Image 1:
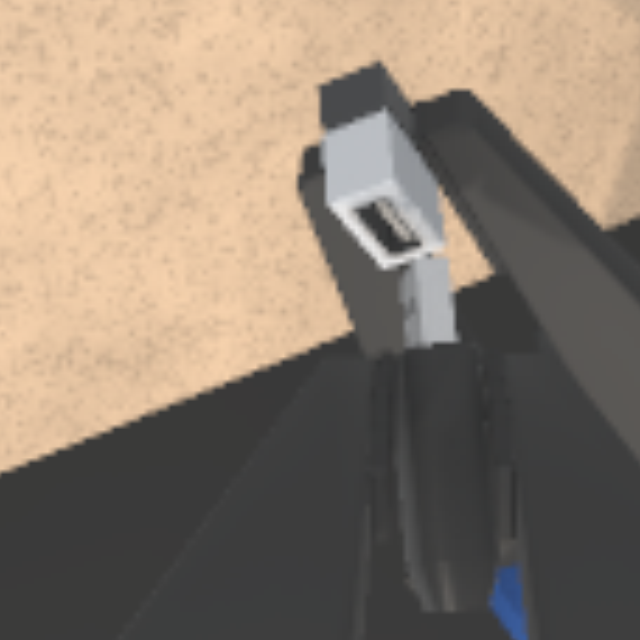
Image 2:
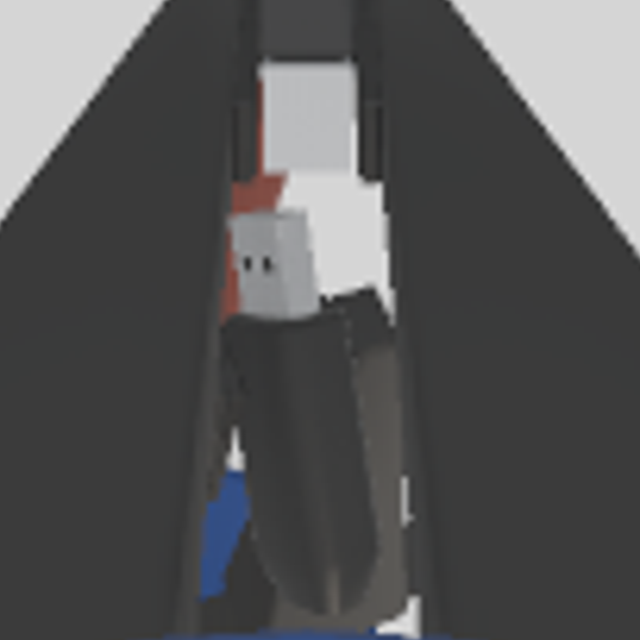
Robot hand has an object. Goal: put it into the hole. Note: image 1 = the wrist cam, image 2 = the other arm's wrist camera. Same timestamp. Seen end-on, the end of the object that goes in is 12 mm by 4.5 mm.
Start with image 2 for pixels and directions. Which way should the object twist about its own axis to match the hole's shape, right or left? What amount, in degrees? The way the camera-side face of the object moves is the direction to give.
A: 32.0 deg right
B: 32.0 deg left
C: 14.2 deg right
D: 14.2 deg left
B
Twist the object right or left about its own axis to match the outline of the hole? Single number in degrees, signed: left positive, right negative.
+32.0
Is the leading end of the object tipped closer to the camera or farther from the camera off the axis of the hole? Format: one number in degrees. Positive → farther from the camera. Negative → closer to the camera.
+20.5
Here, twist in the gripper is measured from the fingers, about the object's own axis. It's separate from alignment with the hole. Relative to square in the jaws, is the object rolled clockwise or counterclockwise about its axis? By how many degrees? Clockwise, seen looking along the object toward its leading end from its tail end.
clockwise, 10.9 deg
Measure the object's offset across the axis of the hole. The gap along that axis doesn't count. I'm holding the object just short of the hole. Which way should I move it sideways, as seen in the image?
Right.
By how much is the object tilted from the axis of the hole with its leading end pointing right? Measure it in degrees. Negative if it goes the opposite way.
-8.6
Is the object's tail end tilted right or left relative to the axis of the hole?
right
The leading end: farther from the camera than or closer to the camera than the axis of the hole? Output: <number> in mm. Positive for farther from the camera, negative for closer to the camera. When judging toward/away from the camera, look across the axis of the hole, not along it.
+1.7
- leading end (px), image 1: [423, 267]
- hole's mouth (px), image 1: [388, 228]
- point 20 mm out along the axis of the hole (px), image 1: [402, 348]
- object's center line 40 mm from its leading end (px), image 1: [453, 572]
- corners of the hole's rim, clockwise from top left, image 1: [352, 210], [385, 197], [423, 245], [391, 257]
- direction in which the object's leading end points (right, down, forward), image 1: [-0.09, -0.97, 0.22]
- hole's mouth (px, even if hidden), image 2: [307, 143]
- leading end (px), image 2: [266, 213]
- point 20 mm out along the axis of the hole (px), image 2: [307, 297]
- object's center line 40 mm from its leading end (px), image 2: [317, 556]
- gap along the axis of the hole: 9.7 mm
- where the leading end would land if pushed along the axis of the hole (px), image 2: [266, 138]
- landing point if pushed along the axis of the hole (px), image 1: [416, 210]
